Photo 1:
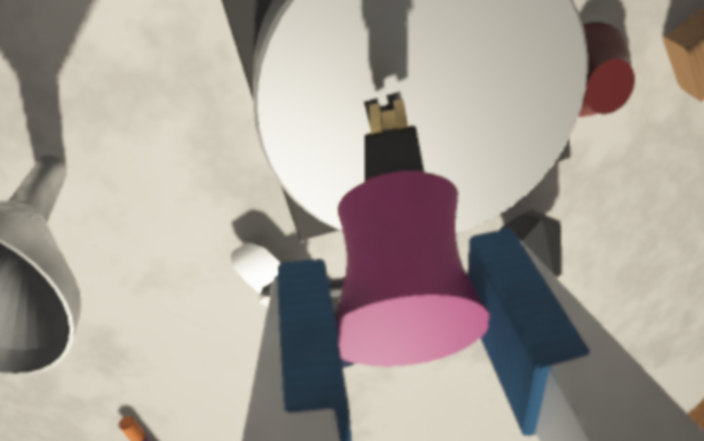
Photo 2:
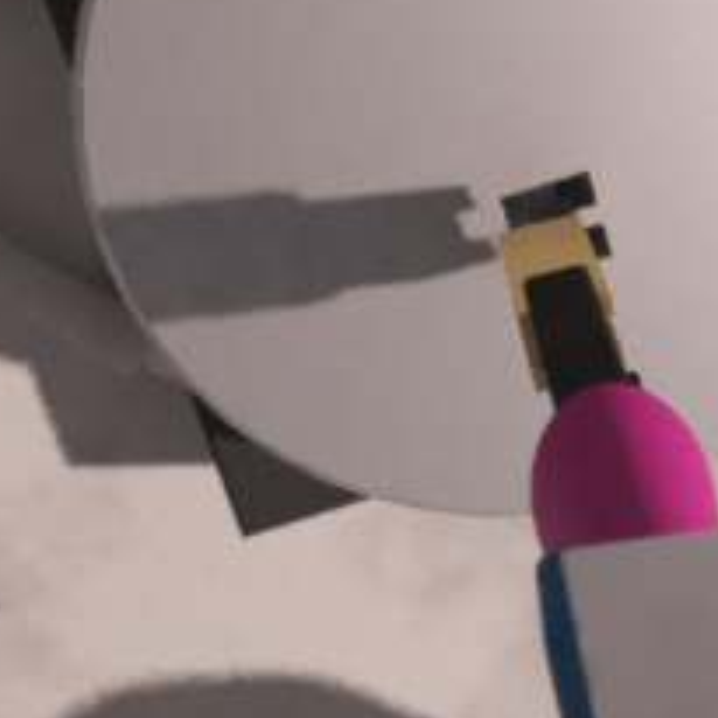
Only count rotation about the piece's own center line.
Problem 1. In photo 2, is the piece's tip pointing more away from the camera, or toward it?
Away
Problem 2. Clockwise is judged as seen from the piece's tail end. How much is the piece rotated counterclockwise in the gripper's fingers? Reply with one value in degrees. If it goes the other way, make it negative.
7
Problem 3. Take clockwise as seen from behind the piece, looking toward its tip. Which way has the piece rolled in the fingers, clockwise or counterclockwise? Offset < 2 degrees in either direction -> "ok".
Counterclockwise
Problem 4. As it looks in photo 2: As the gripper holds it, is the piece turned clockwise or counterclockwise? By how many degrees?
Counterclockwise, 7 degrees
